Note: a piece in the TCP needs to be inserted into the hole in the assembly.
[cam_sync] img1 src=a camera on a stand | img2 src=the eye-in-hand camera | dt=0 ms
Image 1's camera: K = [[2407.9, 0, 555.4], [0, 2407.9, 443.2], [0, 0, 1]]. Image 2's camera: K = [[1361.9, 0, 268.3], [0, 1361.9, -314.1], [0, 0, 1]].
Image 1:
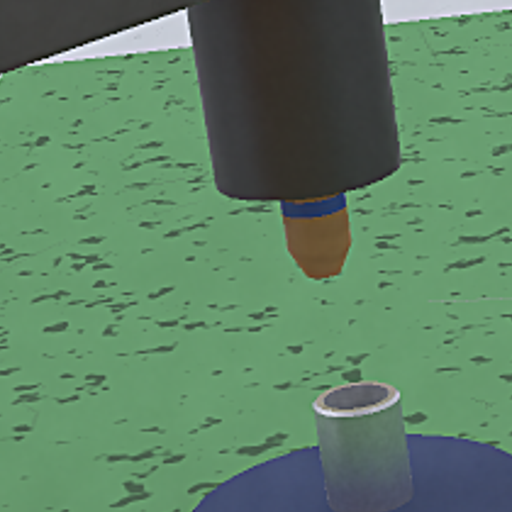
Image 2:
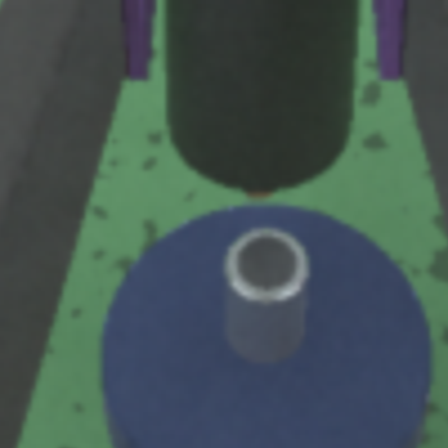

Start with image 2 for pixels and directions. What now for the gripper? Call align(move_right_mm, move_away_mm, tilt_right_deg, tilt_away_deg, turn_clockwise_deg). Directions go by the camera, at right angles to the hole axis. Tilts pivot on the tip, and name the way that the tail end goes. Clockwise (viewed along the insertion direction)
align(1.3, 1.0, 0, 0, 0)
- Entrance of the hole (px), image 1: (356, 396)
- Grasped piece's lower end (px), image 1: (323, 272)
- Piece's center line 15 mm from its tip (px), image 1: (304, 144)
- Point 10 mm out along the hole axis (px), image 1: (344, 315)
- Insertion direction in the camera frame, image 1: [0.10, 0.92, 0.38]
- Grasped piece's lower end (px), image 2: (257, 185)
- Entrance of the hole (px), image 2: (266, 262)
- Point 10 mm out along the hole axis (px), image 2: (268, 208)
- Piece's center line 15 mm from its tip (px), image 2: (259, 95)
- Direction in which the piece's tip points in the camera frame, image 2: [-0.02, 0.86, 0.51]
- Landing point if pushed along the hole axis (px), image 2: (256, 269)
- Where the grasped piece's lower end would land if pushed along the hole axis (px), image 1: (342, 397)
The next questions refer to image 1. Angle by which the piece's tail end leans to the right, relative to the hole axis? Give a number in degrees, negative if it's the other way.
0
